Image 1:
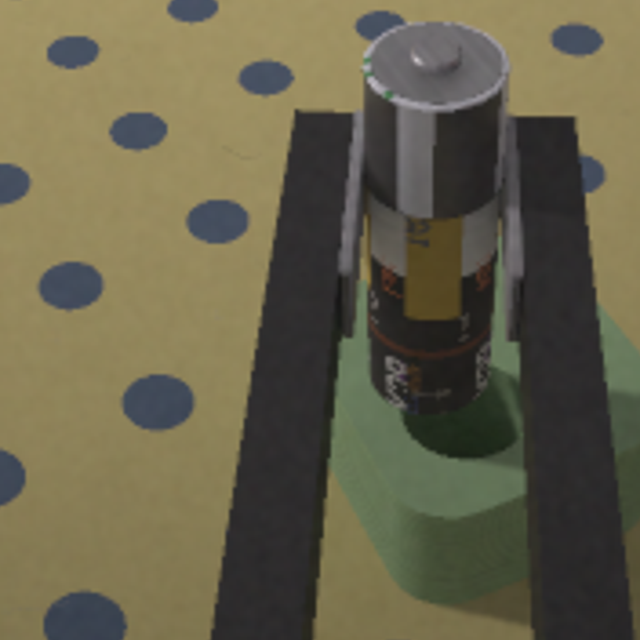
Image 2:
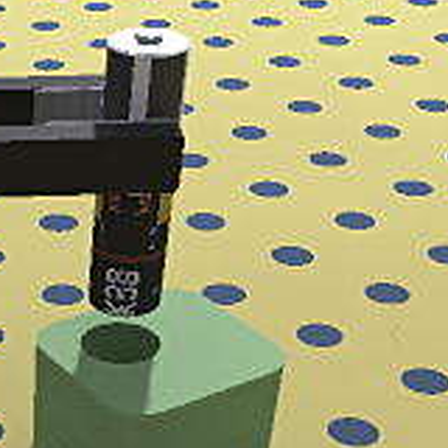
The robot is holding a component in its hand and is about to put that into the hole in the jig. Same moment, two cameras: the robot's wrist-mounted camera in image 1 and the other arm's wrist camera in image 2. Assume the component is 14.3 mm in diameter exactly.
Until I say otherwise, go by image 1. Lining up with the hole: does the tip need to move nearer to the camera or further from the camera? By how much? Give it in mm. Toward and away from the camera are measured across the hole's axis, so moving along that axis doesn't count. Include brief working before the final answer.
Image 1: tip at (429, 371), hole at (465, 408)
Image 2: tip at (124, 300), hole at (120, 342)
Let g be the gap along the axis, d the offset away from image 1's camera, and s the offset to the right in image 1
s ≈ -4.5 mm
In image 1 it looks 4.5 mm out along the axis: 0.57 g + 0.82 d + 0.02 s = 4.5
In image 2 it looks 8.3 mm out along the axis: 0.86 g + 0.08 d - 0.5 s = 8.3
Solving: g = 7.0 mm, d = 0.8 mm
Answer: nearer, 0.8 mm
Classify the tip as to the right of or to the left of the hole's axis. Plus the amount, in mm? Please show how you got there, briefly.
Tip at (429, 371), hole at (465, 408)
Gap along the axis ≈ 6.9 mm
Pushed straight in, it lands at (428, 402)
Its miss has a component of 37.0 px to the left
Scale that way ≈ 8.19 px/mm
Offset = 37.0 / 8.19 = 4.5 mm
Answer: left, 4.5 mm
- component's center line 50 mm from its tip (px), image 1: (436, 61)
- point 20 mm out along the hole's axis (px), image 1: (470, 312)
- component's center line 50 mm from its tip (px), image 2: (149, 40)
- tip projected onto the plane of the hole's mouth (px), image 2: (121, 330)
